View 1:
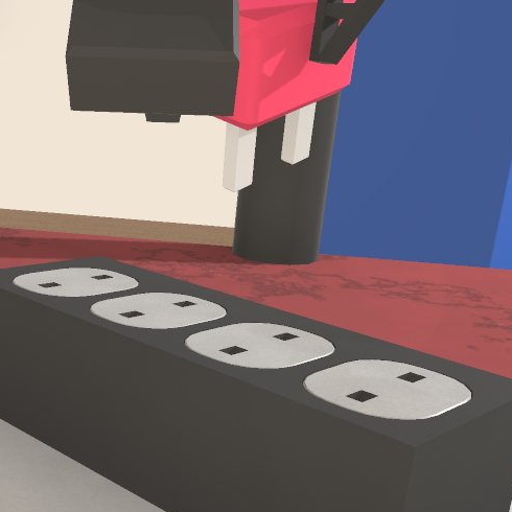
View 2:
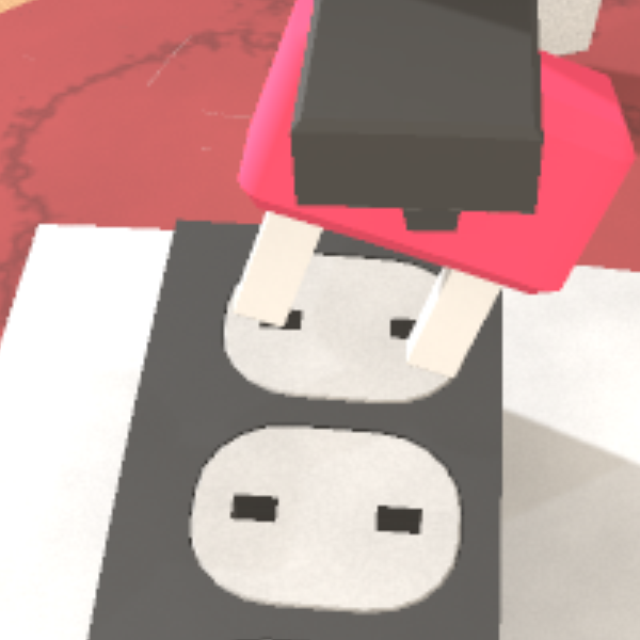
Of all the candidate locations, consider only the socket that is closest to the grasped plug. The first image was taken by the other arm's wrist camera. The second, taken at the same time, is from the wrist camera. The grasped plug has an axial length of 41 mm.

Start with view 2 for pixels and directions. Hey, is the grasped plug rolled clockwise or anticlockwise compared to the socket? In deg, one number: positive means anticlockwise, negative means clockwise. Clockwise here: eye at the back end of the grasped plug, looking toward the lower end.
0
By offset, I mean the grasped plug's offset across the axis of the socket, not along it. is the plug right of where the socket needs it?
yes
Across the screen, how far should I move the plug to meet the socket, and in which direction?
1.1 mm to the left
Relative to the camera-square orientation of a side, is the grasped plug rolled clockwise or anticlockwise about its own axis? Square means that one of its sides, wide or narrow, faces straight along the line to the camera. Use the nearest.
anticlockwise
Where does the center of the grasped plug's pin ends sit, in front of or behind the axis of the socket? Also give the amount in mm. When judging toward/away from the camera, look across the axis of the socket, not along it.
3.4 mm in front
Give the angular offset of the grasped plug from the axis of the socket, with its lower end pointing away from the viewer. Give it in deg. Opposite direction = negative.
-12
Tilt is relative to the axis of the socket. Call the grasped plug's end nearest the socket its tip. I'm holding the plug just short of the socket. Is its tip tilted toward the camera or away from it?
Toward the camera.
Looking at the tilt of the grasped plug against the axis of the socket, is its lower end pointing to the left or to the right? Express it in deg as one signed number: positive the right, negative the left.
-17
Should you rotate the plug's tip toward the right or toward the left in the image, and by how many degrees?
Toward the right, 17°
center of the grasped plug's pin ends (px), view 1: [266, 172]
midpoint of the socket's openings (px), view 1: [260, 343]
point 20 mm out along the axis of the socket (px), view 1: [268, 269]
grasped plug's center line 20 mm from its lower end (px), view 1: [274, 94]
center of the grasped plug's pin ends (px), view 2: [344, 338]
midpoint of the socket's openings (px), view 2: [326, 513]
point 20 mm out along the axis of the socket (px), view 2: [330, 434]
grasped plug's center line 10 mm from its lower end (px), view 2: [372, 274]
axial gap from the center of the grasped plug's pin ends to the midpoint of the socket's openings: 44.1 mm
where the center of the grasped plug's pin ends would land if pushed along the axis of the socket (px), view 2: [332, 532]
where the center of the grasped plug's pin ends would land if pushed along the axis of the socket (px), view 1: [248, 340]
